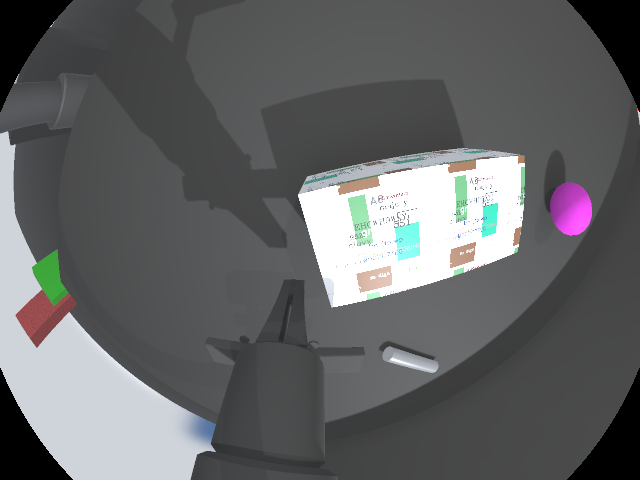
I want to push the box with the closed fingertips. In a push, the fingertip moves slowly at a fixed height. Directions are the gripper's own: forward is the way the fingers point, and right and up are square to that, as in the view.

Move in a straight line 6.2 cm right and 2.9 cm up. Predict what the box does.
It slides, and turns counterclockwise by about 10° (seen from above).

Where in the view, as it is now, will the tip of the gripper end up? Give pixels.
(376, 253)

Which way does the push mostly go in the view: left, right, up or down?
right

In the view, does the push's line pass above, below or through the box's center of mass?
Below it

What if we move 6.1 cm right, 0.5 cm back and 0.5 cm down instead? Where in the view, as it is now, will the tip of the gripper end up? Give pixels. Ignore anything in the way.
(371, 295)

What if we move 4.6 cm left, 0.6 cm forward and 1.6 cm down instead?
(245, 293)

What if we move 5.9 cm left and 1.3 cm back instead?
(220, 291)

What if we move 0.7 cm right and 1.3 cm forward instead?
(304, 276)
